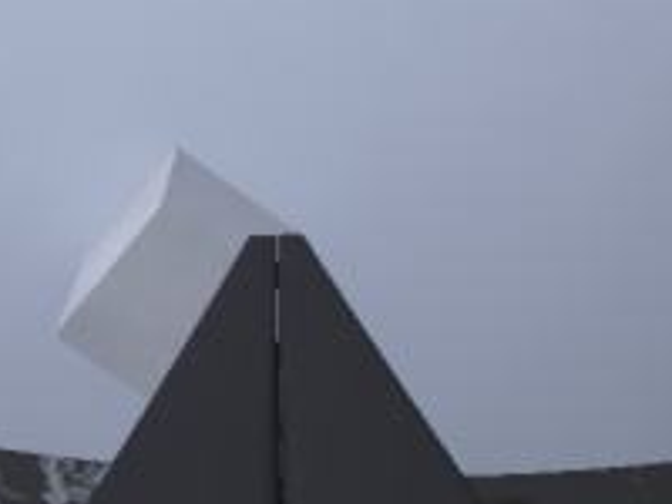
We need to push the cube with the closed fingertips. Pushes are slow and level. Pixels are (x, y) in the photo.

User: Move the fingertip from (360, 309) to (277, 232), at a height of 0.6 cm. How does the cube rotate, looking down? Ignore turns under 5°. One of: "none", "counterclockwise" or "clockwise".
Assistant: counterclockwise
